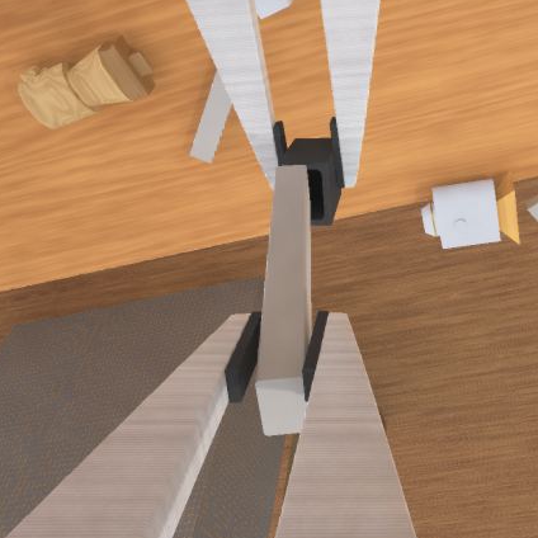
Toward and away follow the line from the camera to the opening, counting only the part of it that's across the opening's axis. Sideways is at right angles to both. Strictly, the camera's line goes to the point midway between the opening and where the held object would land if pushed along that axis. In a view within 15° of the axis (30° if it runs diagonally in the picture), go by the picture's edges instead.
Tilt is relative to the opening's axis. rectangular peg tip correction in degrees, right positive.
11
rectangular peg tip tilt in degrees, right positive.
-11
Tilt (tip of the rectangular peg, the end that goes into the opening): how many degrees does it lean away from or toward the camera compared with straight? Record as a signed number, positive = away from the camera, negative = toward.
-5°
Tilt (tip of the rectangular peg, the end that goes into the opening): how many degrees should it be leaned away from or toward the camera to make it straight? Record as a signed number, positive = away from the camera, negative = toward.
5°
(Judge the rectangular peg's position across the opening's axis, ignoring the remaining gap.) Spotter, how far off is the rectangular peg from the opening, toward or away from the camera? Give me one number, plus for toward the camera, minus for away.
+1.7 mm
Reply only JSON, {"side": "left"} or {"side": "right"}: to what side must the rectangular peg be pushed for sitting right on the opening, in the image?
{"side": "right"}
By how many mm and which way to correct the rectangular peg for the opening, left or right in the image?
4.3 mm right
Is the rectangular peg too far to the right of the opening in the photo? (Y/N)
N
